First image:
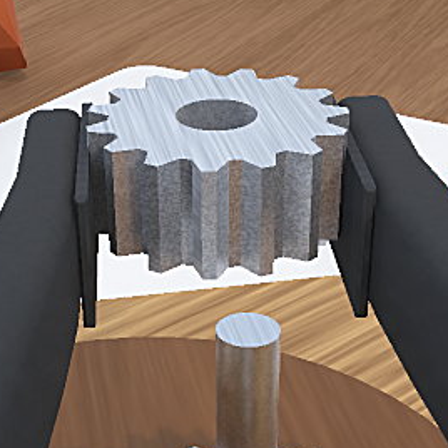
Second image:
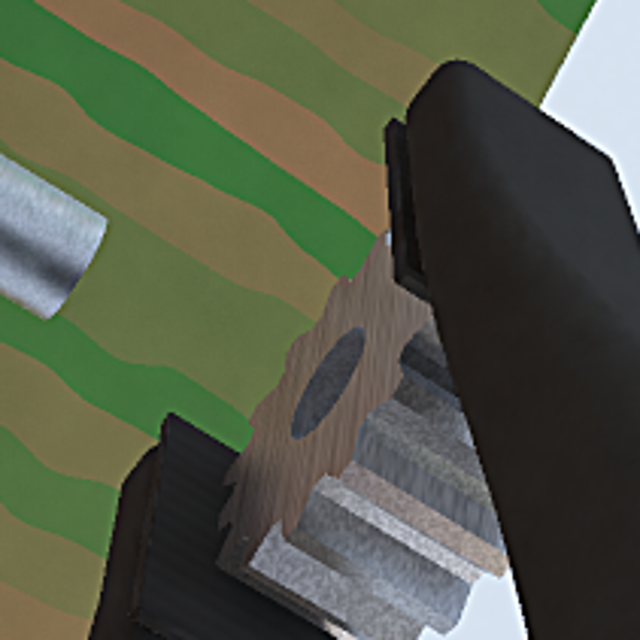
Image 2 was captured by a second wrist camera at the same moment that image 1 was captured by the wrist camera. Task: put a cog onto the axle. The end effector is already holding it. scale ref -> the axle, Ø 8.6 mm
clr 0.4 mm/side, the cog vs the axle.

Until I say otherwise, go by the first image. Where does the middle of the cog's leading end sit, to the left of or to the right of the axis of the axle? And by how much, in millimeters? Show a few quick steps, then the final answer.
Leading end at (216, 214), axle at (248, 329)
Gap along the axis ≈ 19.1 mm
Pushed straight on, it lands at (217, 347)
Its miss has a component of 30.7 px to the left
Scale that way ≈ 7.67 px/mm
Offset = 30.7 / 7.67 = 4.0 mm
Answer: Left, 4.0 mm

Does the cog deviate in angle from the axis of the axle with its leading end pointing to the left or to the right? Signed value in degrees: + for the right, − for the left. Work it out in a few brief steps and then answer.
Leading end at (216, 214)
10 mm back along its center line: (216, 139)
If it were straight, that would be at (216, 138)
The difference has a component of 0.1 px to the right
At about 8.55 px/mm, that's 0.1 / 8.55 = 0.0 mm
Its back end leans asin(0.0 / 10) = 0° that way
Answer: 0

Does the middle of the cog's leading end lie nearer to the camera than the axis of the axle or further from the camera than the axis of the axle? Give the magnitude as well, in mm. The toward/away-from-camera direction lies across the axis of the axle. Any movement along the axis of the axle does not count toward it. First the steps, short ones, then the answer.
The first image: leading end at (216, 214), axle at (248, 329)
The second image: leading end at (327, 382), axle at (74, 268)
Let g be the gap along the axis, d the offset away from the first image's camera, and s the offset to the right in the first image
s ≈ -4.0 mm
In the first image it looks 13.8 mm out along the axis: 0.85 g + 0.53 d + 0.01 s = 13.8
In the second image it looks 19.7 mm out along the axis: 0.99 g - 0.15 d - 0.05 s = 19.7
Solving: g = 19.0 mm, d = -4.4 mm
Answer: Nearer, 4.4 mm
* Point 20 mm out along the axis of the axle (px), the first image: (249, 192)
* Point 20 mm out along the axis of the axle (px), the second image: (302, 405)
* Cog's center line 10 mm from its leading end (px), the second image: (440, 452)
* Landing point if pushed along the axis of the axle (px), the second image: (103, 246)
